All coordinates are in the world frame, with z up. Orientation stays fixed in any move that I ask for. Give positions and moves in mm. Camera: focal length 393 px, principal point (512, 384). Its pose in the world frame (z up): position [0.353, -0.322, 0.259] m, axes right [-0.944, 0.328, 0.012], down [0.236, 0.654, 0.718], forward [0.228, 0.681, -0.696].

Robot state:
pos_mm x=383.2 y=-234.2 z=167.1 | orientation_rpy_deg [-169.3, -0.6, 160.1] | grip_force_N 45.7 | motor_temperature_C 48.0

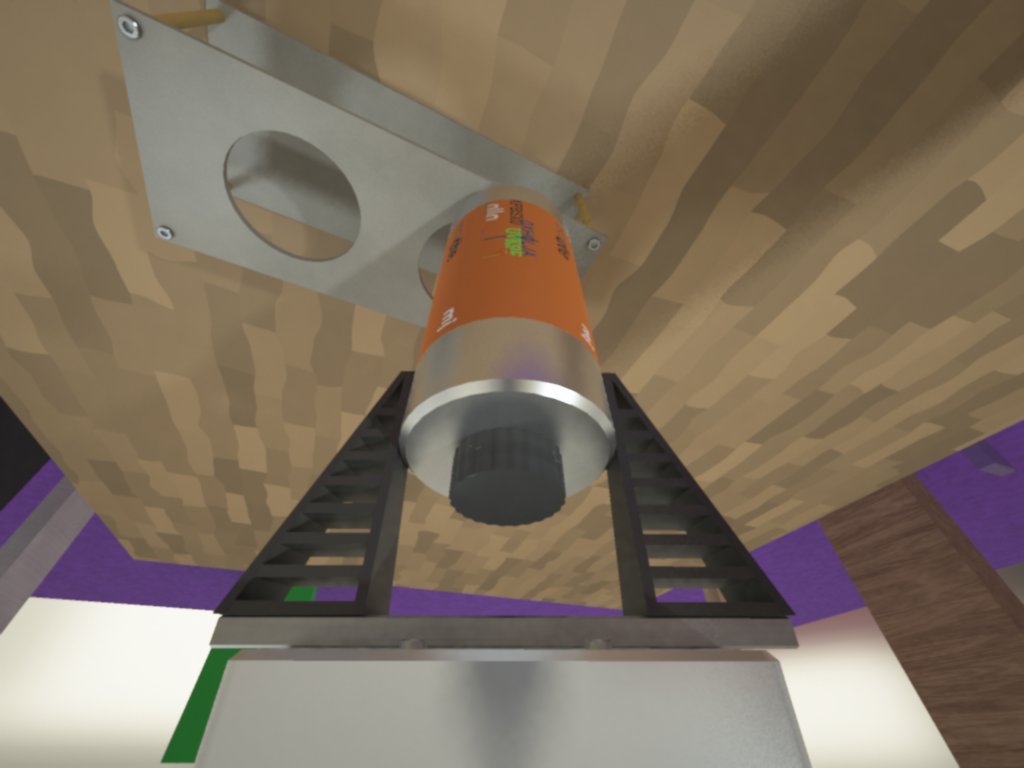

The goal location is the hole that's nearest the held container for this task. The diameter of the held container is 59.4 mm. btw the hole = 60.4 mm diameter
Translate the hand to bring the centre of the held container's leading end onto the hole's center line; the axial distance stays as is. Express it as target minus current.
x=24.4 y=12.0 z=0.0
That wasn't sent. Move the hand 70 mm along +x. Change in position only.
x=70.0 y=0.0 z=0.0
